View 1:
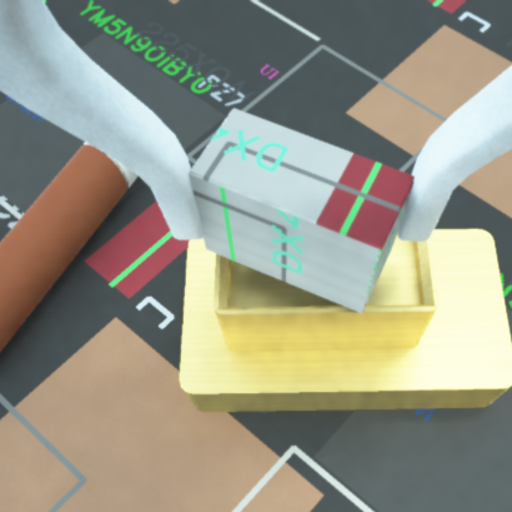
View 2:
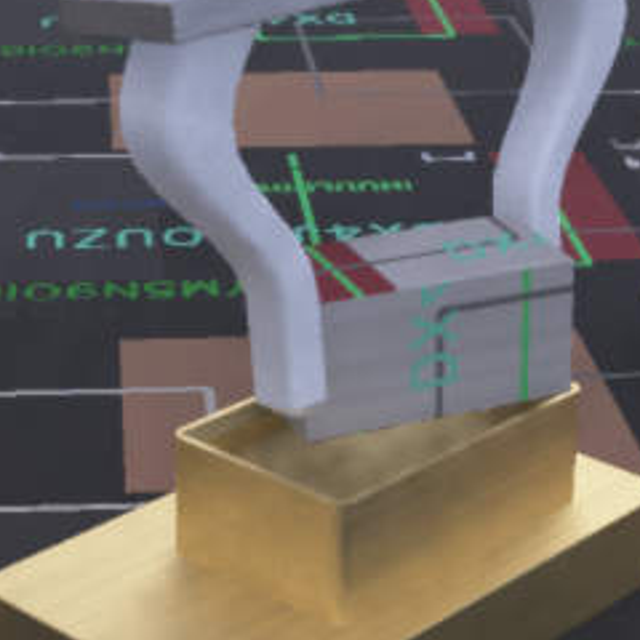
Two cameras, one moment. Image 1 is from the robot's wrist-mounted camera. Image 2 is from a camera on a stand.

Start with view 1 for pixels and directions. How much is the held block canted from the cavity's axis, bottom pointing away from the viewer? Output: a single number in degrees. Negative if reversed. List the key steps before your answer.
If it were straight, the held block would be seen about 41° from end-on
It's seen about 41° from end-on
Its tail end leans 41 - 41 = 0°
Answer: 0

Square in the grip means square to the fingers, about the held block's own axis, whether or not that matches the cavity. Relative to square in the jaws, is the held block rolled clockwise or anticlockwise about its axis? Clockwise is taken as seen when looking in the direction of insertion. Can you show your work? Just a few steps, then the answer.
Across its bottom, its midline runs from (226, 222) to (375, 281)
Square in the fingers, that would run from (217, 248) to (380, 254)
So it's rolled about 24° clockwise
Answer: Clockwise

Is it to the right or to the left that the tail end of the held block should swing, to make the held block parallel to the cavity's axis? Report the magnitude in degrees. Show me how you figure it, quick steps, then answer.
Bottom at (299, 251)
20 mm back along its center line: (303, 186)
If it were straight, that would be at (299, 186)
The difference has a component of 3.4 px to the right
At about 4.52 px/mm, that's 3.4 / 4.52 = 0.8 mm
Its tail end leans asin(0.8 / 20) = 2° that way, so its bottom points to the left
Answer: 2 deg left

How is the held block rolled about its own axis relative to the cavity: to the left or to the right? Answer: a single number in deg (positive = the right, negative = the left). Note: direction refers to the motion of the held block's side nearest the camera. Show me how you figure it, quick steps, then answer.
Across its bottom, its midline runs from (226, 222) to (375, 281)
Matched to the cavity, that would run from (217, 250) to (380, 252)
So it's rolled about 25° to the left
Answer: -25

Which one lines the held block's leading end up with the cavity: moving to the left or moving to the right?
Right

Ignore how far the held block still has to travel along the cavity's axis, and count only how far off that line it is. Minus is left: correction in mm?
6.8 mm
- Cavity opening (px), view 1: (324, 255)
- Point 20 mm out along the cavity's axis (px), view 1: (329, 191)
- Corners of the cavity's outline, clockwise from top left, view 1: (229, 213), (416, 210), (426, 300), (226, 303)
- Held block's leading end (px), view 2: (411, 391)
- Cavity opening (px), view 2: (382, 409)
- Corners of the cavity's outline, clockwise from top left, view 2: (198, 433), (418, 337), (557, 387), (339, 493)
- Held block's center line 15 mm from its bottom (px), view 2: (412, 303)
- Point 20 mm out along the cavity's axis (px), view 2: (385, 290)
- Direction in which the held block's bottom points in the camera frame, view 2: [0.02, 0.94, 0.33]
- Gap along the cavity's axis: 1.1 mm
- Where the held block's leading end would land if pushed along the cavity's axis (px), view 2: (411, 397)
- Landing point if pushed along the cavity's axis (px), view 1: (299, 254)
